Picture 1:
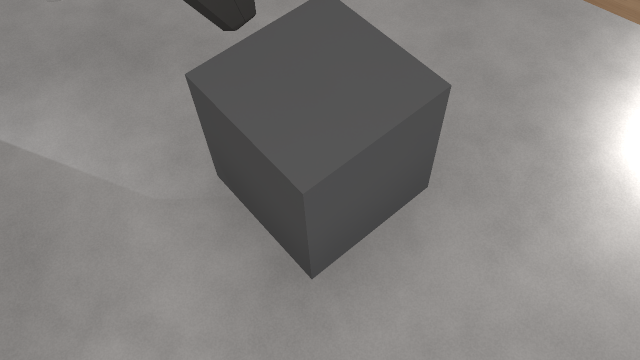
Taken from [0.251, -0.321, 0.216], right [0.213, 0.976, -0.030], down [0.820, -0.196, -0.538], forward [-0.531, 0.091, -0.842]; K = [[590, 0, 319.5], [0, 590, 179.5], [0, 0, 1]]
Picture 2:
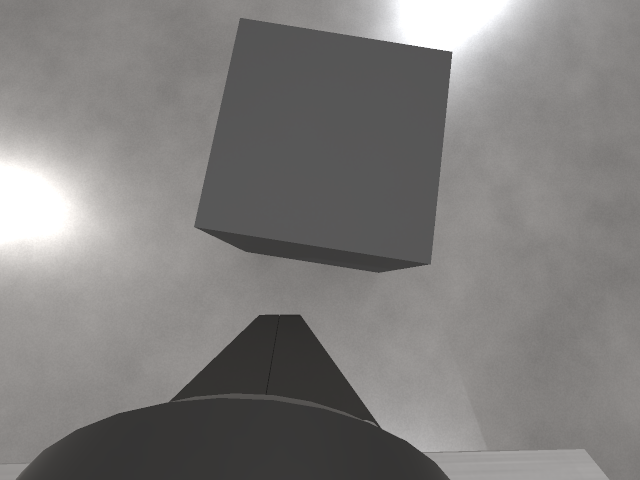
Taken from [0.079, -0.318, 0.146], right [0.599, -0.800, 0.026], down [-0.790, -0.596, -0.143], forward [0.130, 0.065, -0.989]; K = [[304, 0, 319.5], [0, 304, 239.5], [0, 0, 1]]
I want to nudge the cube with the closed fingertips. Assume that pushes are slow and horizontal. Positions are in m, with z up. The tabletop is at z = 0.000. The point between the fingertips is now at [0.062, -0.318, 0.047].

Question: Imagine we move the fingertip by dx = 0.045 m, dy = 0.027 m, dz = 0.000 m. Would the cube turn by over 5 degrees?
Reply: Yes.

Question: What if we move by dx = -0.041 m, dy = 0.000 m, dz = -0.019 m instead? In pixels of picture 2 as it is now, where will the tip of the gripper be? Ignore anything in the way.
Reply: [215, 411]

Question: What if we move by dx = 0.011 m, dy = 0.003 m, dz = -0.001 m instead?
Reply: [293, 290]

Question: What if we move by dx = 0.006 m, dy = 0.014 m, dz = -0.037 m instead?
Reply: [272, 282]

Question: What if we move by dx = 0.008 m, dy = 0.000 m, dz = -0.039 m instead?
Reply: [300, 298]
